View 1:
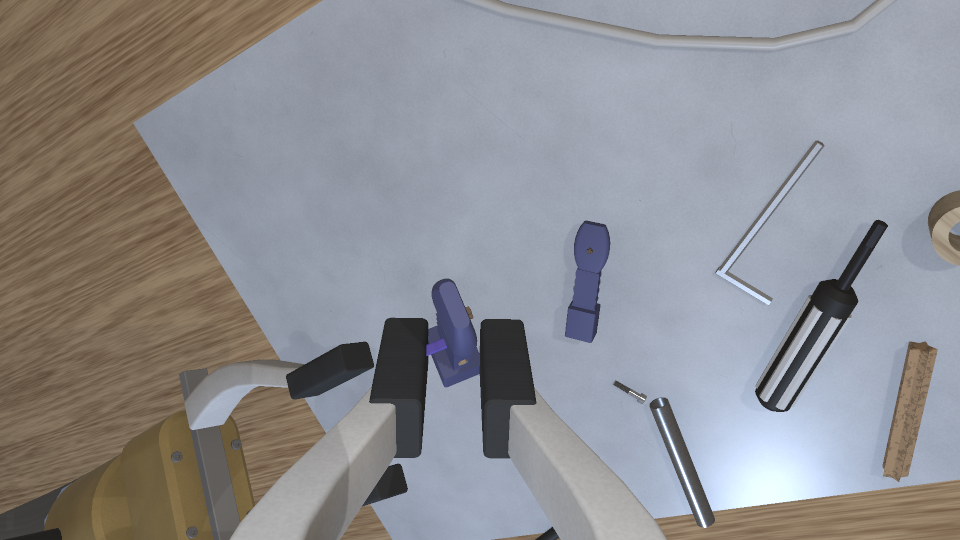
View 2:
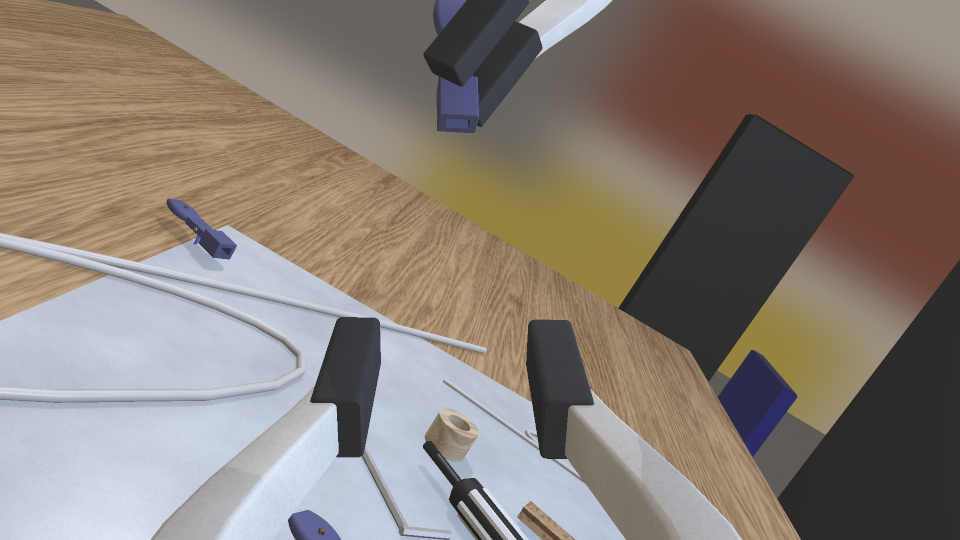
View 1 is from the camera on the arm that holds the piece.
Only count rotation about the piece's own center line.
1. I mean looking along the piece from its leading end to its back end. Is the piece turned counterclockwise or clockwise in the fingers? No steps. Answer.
clockwise
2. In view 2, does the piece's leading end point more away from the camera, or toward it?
toward
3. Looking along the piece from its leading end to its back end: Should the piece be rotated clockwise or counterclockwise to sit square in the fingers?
counterclockwise
